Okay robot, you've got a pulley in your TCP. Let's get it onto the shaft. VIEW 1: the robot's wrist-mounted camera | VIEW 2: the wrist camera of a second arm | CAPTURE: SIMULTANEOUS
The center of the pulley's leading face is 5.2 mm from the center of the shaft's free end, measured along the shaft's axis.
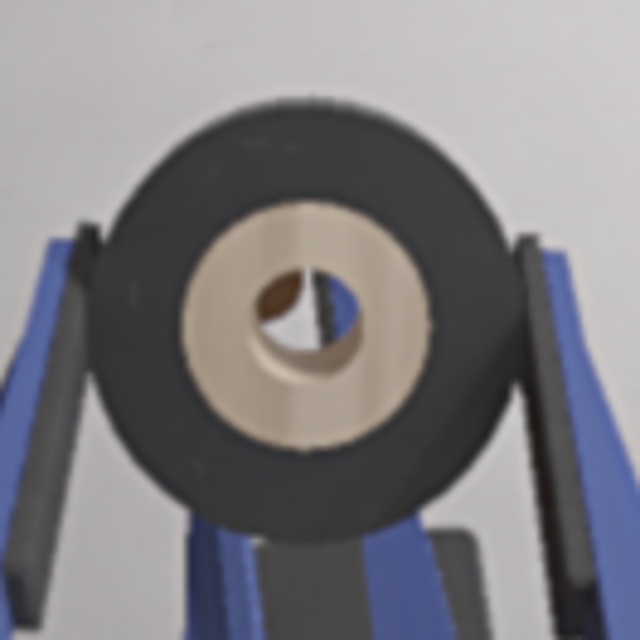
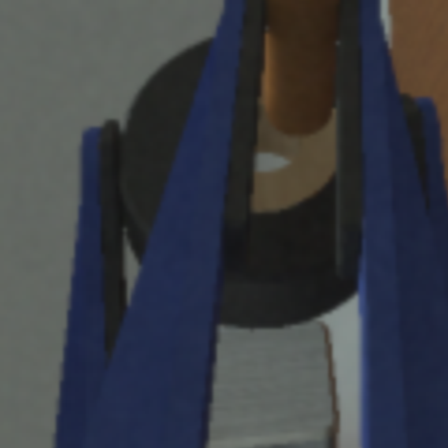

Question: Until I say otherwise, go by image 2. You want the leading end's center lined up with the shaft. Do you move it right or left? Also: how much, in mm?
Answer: right, 4.8 mm

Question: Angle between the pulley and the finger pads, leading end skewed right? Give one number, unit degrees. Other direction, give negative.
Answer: 0

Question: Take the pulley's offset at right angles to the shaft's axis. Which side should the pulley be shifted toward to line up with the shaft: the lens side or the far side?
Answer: the far side
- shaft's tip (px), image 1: [260, 280]
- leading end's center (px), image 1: [307, 296]
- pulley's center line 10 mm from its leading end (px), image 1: [306, 322]
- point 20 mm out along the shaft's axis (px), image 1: [251, 330]
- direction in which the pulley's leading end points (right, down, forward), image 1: [-0.01, -0.01, 1.00]
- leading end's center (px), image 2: [264, 137]
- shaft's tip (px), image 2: [299, 107]
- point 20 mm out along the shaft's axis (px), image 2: [296, 194]
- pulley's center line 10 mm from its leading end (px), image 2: [263, 180]
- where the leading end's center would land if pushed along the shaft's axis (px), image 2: [264, 113]
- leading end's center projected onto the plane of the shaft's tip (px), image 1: [307, 285]
